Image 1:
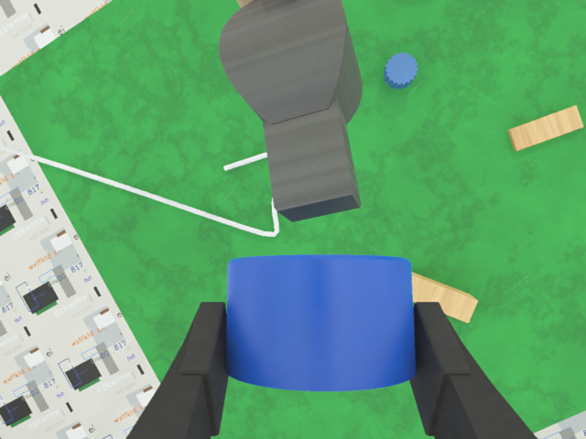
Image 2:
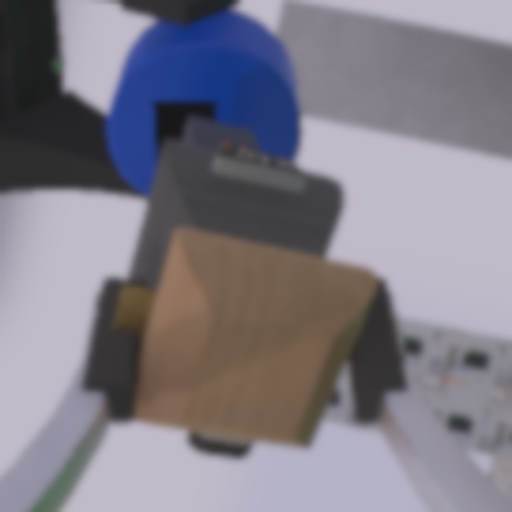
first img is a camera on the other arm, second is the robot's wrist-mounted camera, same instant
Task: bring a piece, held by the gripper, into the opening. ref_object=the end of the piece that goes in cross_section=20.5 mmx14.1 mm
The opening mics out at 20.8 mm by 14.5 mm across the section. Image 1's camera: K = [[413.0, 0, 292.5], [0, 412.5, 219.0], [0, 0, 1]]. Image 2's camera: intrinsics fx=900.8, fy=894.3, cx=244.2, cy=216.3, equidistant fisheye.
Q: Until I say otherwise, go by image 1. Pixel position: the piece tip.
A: x=319, y=209

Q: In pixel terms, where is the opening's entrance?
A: x=326, y=259

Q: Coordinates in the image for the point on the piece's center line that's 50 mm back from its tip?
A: x=293, y=48

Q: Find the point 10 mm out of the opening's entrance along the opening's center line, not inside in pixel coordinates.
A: x=325, y=219

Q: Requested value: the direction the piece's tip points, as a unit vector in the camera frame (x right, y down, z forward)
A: [0.14, 0.96, -0.26]

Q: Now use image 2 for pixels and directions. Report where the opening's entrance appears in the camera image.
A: x=186, y=141

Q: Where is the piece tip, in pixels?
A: x=208, y=164

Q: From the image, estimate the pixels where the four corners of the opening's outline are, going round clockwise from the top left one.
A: x=153, y=100, x=216, y=100, x=217, y=179, x=157, y=179

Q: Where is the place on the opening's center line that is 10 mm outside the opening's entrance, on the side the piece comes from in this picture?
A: x=183, y=161

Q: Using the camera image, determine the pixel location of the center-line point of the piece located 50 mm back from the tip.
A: x=231, y=269

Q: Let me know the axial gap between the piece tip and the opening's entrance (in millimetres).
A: 13.4 mm

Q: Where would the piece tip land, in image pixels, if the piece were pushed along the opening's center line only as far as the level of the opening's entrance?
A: x=210, y=136

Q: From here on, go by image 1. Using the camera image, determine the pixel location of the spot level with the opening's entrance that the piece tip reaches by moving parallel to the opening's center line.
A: x=320, y=260

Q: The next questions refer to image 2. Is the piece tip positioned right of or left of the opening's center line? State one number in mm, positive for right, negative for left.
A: +5.4

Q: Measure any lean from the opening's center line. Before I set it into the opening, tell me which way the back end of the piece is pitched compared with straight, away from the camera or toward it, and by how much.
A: Toward the camera by 9°

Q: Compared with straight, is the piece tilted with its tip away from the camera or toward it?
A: It's tilted with its tip away from the camera.

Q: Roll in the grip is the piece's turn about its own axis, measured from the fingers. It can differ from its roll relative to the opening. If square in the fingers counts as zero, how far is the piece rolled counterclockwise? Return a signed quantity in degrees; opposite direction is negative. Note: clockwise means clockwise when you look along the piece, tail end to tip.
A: -16

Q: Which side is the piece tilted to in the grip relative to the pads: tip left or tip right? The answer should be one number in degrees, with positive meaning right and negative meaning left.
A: -7

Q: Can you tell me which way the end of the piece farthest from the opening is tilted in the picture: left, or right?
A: Right

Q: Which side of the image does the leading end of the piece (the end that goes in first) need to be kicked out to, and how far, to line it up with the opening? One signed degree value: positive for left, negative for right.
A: -6°

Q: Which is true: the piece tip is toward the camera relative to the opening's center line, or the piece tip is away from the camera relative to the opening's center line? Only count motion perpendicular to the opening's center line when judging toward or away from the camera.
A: toward

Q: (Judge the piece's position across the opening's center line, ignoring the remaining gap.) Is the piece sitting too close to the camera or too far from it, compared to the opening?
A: Too close

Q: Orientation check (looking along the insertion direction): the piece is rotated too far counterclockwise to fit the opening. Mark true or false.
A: False

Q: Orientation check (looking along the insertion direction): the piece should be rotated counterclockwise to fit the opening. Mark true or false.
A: True
